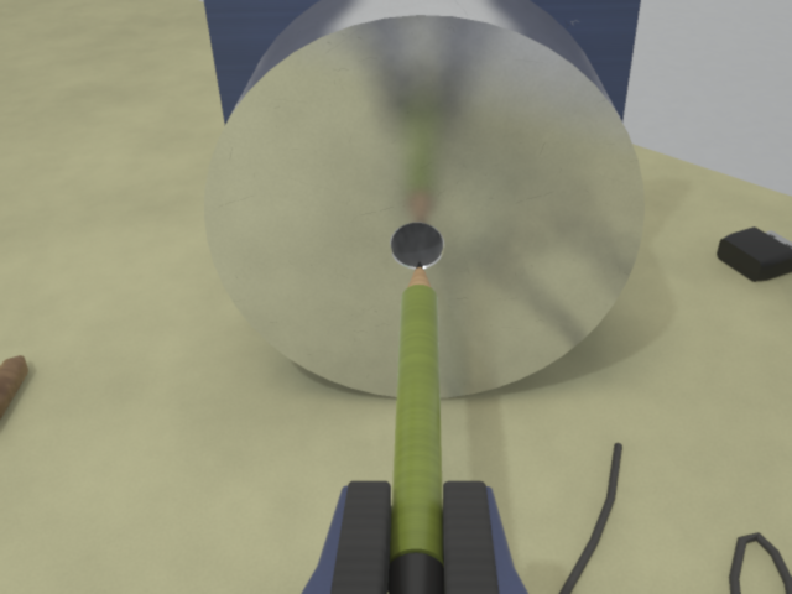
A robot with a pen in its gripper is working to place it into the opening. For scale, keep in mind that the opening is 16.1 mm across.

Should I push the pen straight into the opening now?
Yes. It's lined up and straight, so slide it straight in.
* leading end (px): (419, 263)
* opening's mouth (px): (417, 246)
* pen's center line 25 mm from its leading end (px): (419, 313)
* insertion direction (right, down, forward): [0.03, -0.58, 0.81]
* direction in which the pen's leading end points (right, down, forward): [0.03, -0.58, 0.81]
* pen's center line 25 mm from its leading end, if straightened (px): (419, 313)
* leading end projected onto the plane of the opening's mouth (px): (419, 246)
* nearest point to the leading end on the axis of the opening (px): (416, 262)
